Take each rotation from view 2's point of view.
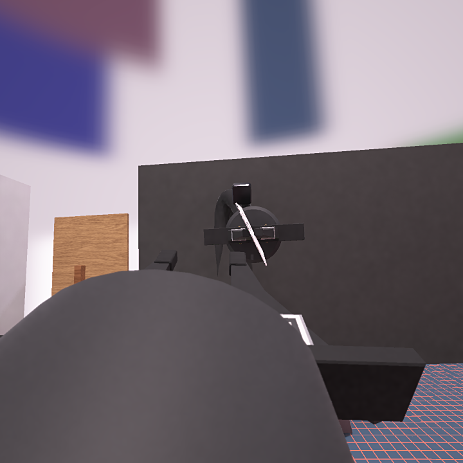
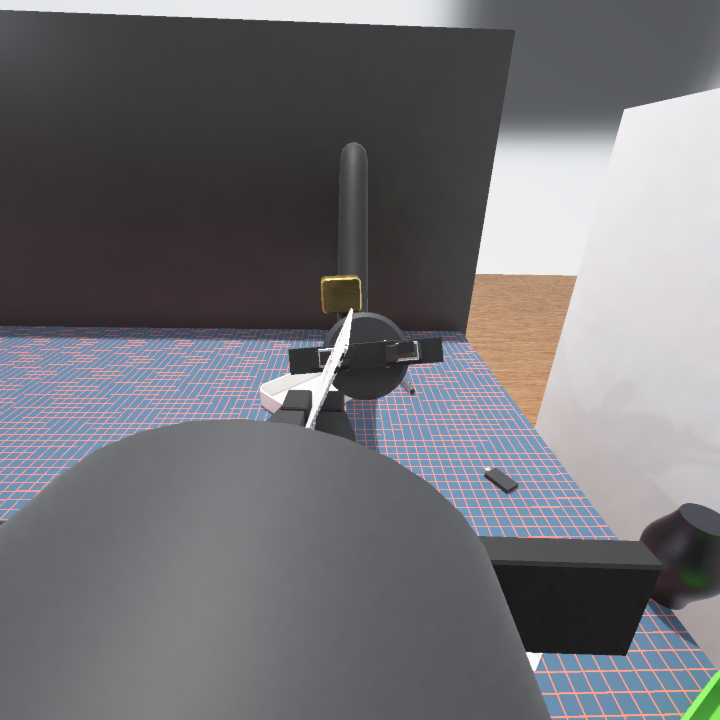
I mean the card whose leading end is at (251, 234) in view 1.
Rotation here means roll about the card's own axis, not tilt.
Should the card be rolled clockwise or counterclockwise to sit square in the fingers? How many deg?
Counterclockwise, 23 deg
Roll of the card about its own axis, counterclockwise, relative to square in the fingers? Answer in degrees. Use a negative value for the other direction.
-23
